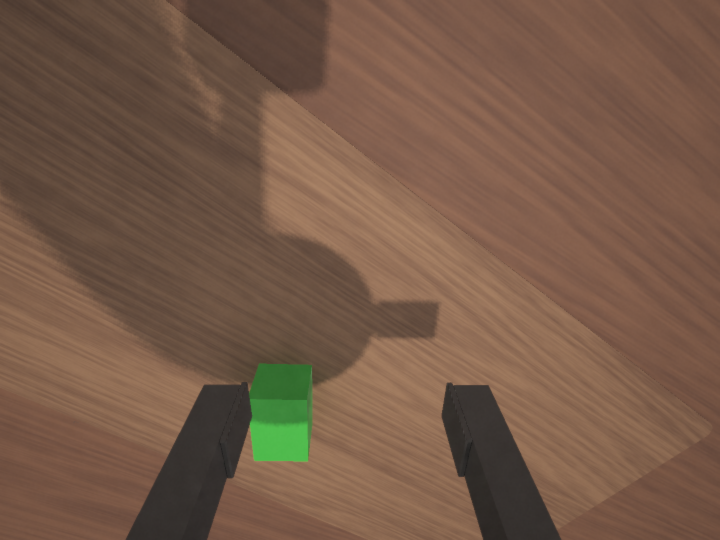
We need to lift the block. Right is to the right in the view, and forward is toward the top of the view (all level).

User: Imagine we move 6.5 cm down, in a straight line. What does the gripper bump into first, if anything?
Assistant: The table
